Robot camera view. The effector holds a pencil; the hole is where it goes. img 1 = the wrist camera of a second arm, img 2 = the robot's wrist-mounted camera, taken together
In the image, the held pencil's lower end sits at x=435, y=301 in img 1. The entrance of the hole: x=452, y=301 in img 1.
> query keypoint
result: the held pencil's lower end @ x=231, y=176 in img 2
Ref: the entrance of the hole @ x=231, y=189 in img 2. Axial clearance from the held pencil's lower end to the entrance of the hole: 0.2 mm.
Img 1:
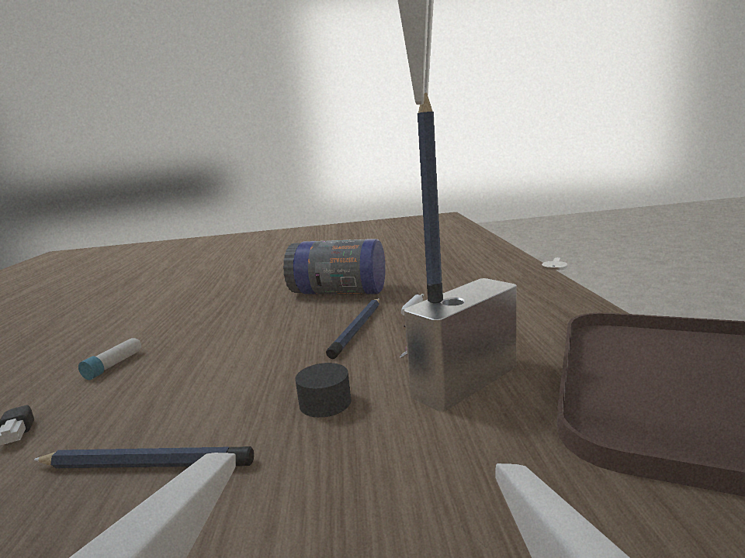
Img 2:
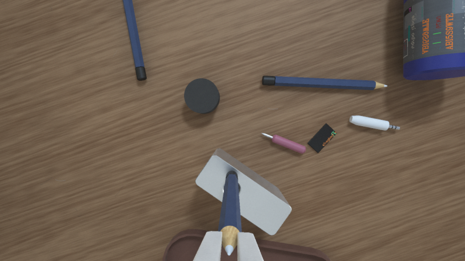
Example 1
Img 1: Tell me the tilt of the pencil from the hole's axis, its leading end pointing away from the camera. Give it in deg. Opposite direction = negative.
0
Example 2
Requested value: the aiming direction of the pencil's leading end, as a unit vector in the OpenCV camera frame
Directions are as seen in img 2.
[0.01, -0.03, 1.00]
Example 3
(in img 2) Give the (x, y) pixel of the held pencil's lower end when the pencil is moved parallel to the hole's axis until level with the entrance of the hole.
x=231, y=176
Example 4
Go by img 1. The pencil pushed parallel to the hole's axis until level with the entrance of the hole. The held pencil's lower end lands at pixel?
x=435, y=301
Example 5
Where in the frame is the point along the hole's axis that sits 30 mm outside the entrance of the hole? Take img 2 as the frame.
x=231, y=199
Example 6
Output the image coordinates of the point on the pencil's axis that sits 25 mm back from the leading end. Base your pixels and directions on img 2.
x=231, y=183
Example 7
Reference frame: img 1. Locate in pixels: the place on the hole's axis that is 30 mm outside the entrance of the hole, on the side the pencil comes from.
x=450, y=256
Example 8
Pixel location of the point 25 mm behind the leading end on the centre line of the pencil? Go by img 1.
x=433, y=264
